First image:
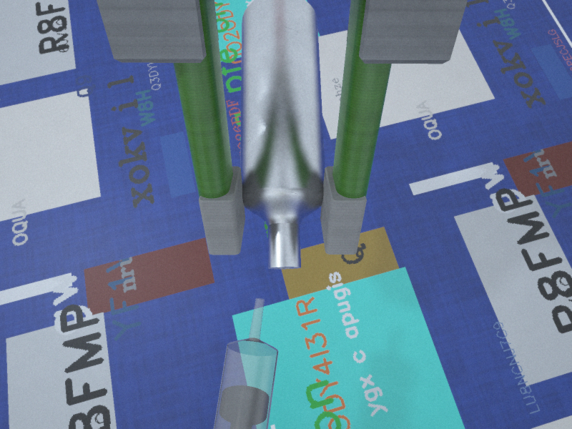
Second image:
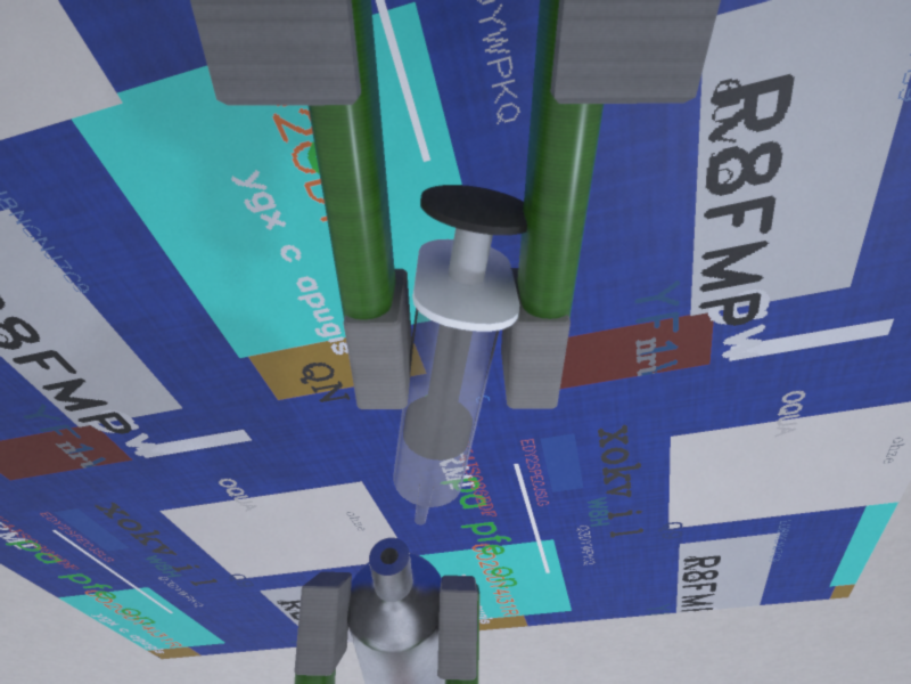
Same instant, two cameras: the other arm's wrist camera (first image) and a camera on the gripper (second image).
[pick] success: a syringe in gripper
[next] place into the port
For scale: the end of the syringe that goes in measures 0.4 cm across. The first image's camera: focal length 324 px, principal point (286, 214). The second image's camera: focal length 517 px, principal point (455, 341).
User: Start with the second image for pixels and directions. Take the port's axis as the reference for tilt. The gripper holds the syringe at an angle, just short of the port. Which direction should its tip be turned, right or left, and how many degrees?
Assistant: Right, 10.0 degrees
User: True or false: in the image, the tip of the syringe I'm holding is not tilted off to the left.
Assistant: False
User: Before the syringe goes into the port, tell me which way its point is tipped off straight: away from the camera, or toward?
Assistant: Toward
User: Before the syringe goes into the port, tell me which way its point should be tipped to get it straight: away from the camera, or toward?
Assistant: Away
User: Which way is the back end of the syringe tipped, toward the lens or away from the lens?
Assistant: Away from the lens
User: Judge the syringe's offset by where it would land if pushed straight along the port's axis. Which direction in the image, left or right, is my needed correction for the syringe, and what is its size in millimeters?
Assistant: Left, 10 mm
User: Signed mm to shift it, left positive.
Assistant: 10 mm
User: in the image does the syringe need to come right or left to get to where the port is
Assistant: left
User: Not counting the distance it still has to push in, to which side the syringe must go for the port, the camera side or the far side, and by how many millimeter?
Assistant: To the camera side, 3 mm.
